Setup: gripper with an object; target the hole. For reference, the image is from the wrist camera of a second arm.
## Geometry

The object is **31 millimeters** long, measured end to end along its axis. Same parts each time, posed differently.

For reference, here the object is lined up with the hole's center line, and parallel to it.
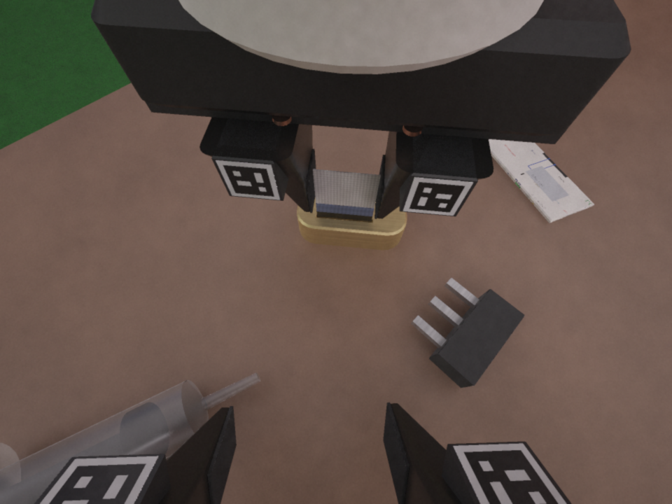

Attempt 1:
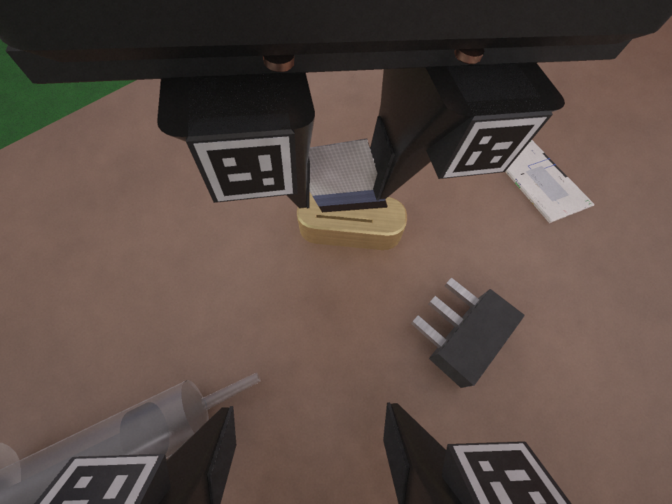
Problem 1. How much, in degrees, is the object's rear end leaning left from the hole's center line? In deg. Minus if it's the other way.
19

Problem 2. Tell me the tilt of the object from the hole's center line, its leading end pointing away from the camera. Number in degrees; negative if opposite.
-2
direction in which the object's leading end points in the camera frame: [0.32, 0.49, 0.81]

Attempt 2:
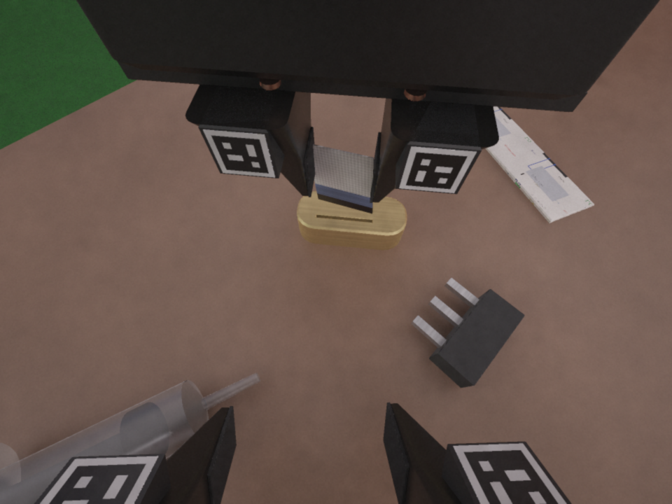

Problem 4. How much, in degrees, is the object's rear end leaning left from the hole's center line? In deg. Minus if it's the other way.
6

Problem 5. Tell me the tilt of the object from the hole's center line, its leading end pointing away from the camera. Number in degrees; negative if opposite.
-3
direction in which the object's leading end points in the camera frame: [0.09, 0.50, 0.86]

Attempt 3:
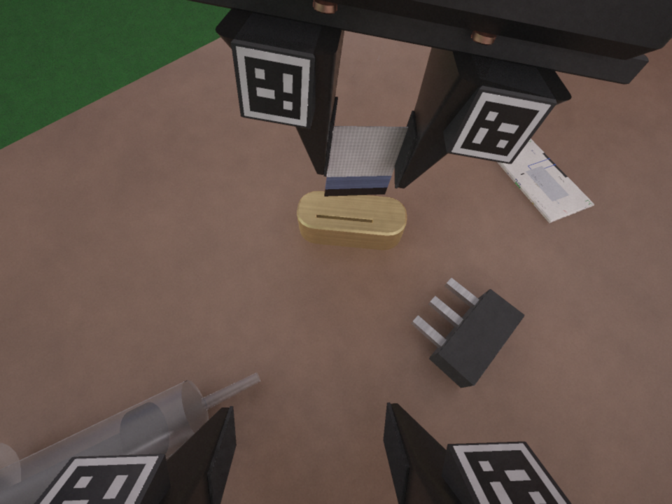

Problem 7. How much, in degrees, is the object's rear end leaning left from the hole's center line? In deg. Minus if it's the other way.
-7

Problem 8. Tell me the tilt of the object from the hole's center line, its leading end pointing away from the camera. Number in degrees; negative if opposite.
-8
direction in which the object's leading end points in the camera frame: [-0.13, 0.57, 0.81]

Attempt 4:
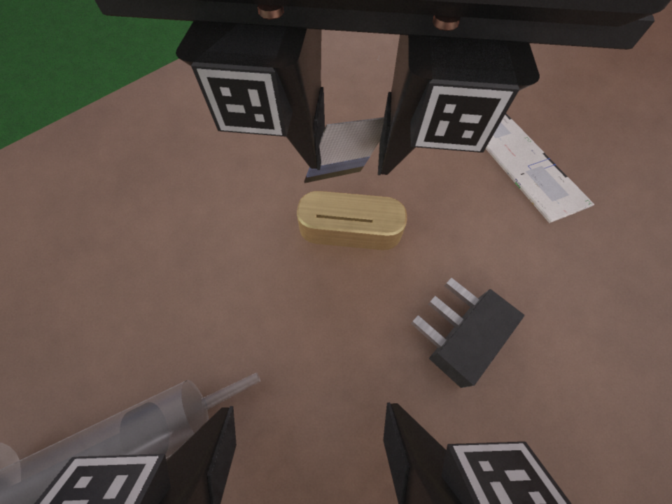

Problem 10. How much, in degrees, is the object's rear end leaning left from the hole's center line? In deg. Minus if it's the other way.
-18

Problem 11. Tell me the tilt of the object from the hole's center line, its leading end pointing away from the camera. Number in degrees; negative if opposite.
6
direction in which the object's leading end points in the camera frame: [-0.31, 0.35, 0.89]

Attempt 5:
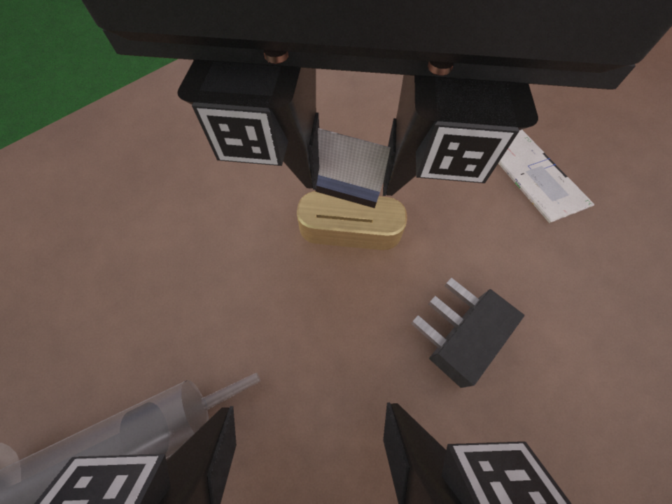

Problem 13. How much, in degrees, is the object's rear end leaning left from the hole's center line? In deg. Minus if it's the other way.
-5

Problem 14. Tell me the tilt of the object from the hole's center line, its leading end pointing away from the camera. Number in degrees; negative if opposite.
-3
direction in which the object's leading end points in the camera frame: [-0.09, 0.49, 0.87]

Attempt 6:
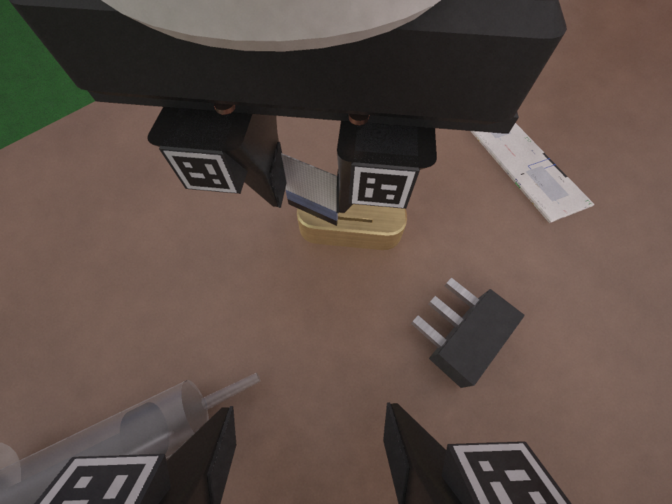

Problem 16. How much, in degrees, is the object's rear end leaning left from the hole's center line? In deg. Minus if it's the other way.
0

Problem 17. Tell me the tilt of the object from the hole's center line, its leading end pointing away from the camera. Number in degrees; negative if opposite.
-2
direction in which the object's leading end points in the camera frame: [-0.01, 0.49, 0.87]
